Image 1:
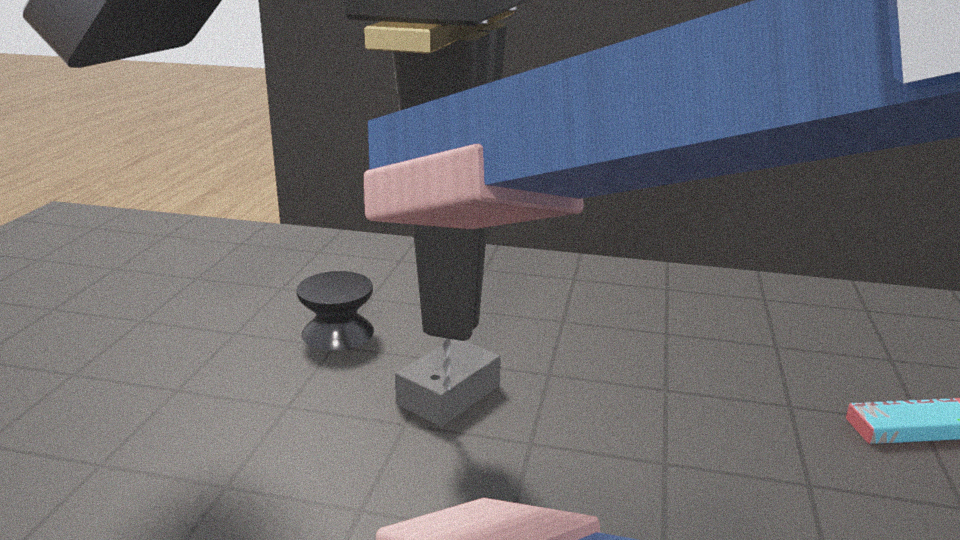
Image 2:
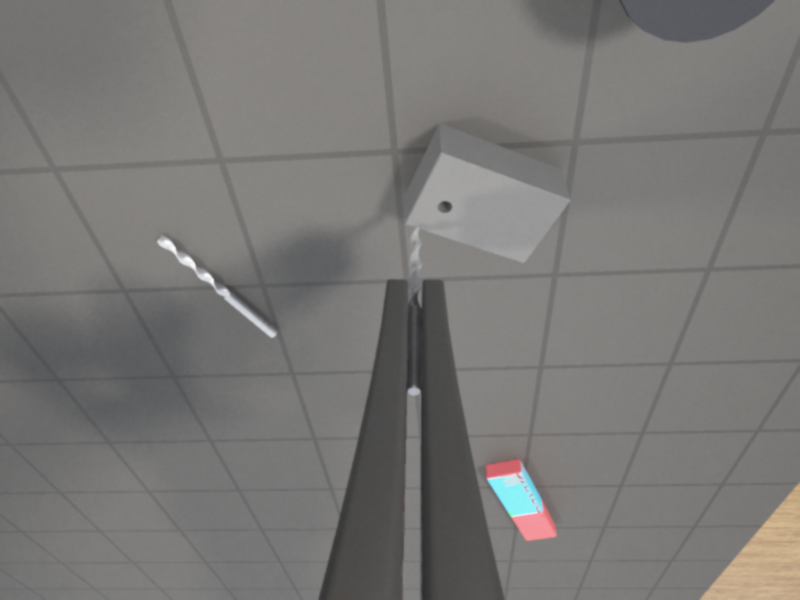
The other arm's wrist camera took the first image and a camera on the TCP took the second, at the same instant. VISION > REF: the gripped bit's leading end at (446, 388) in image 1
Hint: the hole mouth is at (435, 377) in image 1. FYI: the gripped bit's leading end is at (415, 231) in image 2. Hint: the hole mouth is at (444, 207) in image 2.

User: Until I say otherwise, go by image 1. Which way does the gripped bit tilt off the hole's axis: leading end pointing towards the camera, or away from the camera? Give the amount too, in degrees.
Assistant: 0°
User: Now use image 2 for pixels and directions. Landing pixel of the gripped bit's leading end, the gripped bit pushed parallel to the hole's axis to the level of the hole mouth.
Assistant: (415, 228)
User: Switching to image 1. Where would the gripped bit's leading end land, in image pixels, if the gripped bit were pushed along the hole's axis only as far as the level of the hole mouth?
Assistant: (446, 390)
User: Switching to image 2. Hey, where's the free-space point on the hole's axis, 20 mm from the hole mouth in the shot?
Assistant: (447, 256)
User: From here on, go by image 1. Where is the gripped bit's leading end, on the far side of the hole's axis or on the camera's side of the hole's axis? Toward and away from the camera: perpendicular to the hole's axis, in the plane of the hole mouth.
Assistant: camera's side
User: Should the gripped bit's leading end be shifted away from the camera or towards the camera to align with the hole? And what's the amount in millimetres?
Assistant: away, 9.6 mm
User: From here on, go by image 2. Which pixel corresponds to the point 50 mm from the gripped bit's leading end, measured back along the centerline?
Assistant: (414, 377)
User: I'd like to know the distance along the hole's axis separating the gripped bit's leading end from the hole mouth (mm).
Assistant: 1.2 mm
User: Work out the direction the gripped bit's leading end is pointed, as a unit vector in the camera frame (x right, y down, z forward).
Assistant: [0.02, -0.72, 0.70]
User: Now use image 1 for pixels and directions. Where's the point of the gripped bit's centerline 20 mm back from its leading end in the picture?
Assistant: (446, 342)
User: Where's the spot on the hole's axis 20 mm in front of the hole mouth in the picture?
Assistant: (434, 332)
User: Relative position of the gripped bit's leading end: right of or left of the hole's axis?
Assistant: right
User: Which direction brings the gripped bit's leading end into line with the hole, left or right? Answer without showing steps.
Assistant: left
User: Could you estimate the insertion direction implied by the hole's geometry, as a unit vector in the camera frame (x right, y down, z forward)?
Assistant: [-0.01, 0.91, 0.42]
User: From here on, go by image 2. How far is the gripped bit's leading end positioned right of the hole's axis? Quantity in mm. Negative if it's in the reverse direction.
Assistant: -8.0
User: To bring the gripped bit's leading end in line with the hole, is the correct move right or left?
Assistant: right
